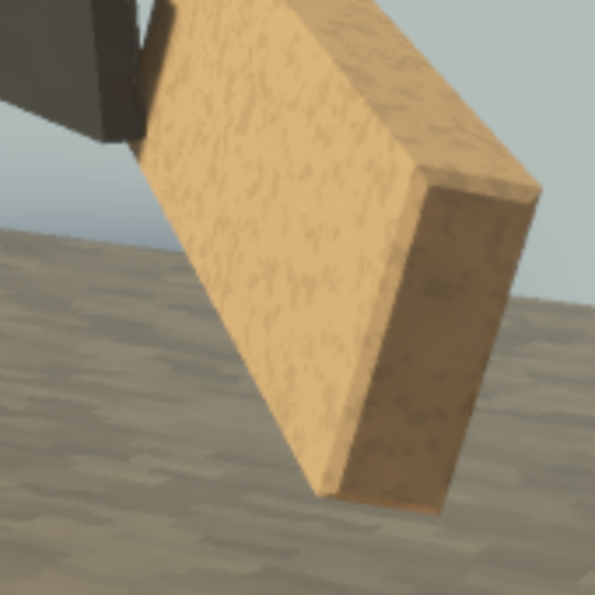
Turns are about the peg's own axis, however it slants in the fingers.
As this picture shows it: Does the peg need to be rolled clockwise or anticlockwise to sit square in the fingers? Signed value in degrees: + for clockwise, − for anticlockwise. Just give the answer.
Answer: -19
